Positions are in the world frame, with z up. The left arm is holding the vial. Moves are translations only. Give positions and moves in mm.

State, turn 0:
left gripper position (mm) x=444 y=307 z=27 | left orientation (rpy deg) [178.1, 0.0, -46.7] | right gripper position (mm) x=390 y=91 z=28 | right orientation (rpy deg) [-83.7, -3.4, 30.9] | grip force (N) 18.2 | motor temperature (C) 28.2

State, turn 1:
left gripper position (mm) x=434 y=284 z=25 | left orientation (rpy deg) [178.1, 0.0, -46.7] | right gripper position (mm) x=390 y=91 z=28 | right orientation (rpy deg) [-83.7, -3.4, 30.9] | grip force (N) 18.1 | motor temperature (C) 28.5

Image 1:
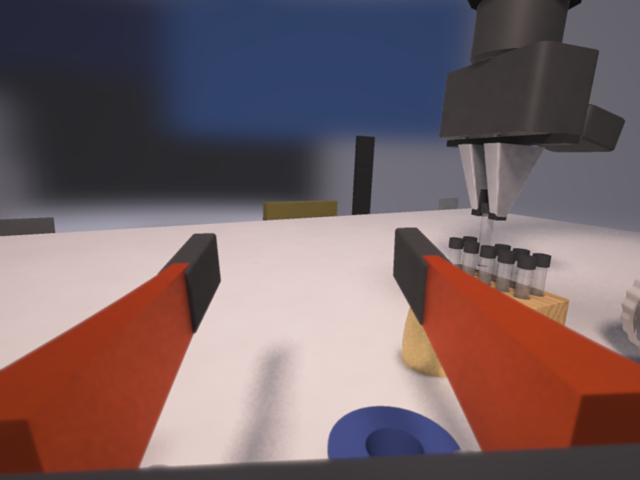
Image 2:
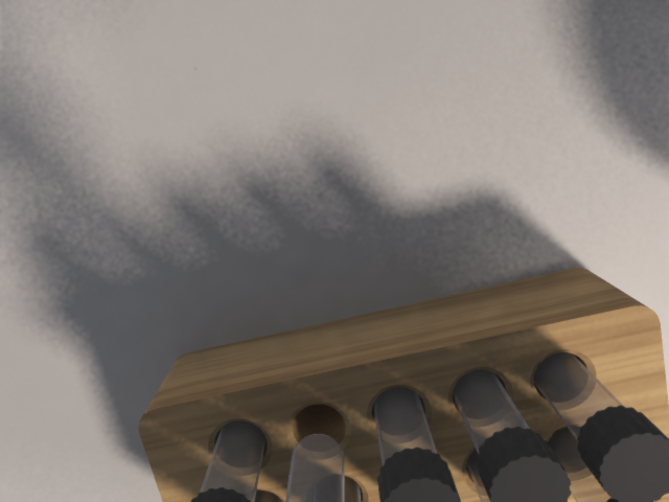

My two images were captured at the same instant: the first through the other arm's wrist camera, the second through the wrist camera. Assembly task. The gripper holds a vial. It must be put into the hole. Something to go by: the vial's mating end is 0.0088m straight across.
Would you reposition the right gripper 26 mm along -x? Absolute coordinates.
x=364 y=91 z=28
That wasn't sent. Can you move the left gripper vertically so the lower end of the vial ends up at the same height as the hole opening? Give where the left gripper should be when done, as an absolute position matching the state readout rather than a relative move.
x=434 y=284 z=17
